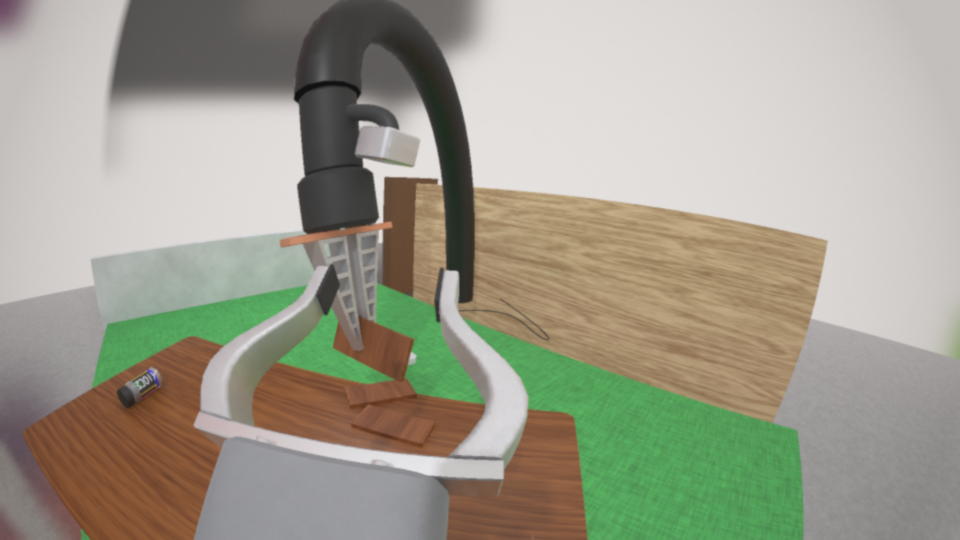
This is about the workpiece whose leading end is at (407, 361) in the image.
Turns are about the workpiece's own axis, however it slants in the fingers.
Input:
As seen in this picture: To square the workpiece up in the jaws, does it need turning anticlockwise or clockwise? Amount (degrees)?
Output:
anticlockwise, 17 degrees
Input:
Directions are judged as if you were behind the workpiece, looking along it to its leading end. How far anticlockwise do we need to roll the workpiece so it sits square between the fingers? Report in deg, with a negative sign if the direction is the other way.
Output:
-17
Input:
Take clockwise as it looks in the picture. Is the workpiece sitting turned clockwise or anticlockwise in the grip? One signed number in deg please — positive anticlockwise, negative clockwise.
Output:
-17
